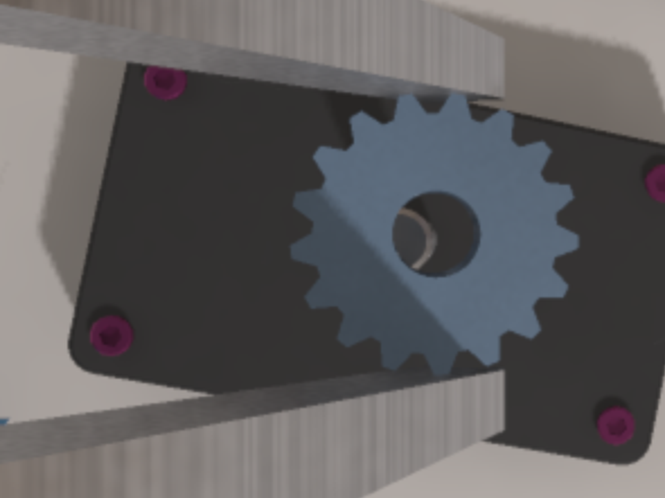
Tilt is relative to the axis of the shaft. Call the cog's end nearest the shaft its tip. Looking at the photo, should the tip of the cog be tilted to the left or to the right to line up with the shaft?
To the right.

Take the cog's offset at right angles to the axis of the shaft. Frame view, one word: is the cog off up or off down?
up

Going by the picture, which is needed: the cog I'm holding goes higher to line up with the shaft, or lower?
lower

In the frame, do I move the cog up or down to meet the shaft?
down

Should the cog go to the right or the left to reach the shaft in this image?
The left
